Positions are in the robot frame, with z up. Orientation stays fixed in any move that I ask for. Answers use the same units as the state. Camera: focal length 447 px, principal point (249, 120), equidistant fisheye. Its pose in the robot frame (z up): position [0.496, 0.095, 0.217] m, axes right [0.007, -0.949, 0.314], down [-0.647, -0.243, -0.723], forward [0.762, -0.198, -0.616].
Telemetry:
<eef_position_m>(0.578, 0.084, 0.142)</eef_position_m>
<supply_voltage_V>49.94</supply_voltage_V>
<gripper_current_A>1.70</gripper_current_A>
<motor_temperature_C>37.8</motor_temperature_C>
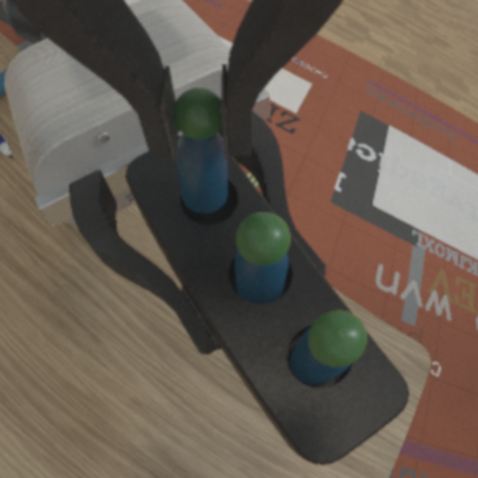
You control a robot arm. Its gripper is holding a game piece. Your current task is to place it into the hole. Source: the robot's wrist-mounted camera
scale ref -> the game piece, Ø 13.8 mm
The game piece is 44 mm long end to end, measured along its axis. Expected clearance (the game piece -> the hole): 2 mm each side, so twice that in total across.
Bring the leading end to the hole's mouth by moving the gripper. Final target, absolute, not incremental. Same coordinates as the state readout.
(0.577, 0.082, 0.142)
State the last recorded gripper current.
1.70 A
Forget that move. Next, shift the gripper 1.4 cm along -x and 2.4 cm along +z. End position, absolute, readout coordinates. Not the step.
(0.564, 0.084, 0.166)
